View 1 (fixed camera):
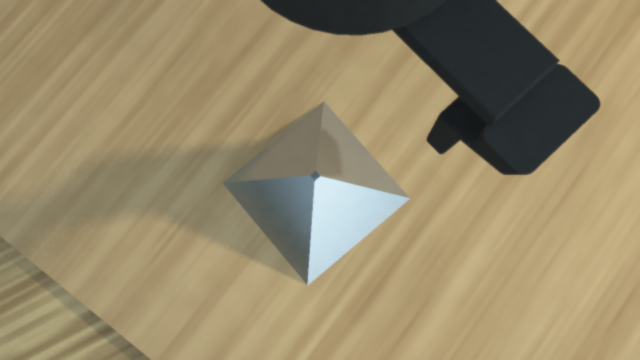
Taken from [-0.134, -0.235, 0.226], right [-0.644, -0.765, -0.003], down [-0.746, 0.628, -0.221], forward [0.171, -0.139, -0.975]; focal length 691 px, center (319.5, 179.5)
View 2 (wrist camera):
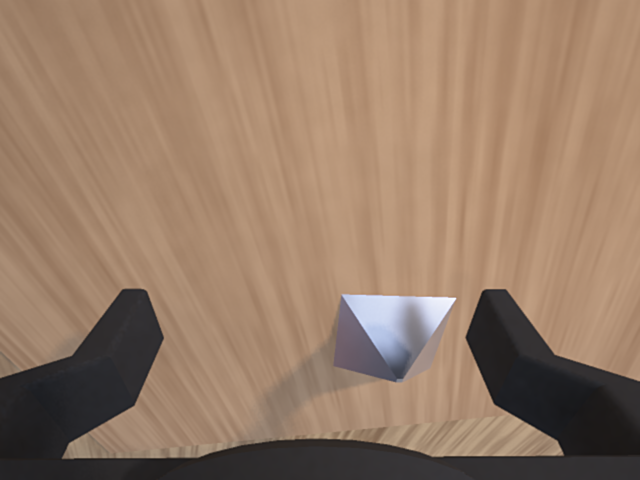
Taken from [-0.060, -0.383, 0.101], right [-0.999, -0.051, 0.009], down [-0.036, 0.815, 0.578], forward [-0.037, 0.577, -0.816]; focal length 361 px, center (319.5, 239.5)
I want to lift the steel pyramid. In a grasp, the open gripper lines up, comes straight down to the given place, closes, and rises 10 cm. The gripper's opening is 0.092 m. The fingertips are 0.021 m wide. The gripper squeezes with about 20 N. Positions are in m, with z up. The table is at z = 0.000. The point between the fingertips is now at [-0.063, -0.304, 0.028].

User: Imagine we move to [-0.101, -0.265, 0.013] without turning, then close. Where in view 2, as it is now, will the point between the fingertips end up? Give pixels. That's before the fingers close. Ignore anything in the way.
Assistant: [408, 359]

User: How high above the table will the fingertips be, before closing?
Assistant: 0.013 m

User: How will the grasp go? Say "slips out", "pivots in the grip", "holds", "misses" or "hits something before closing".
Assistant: slips out
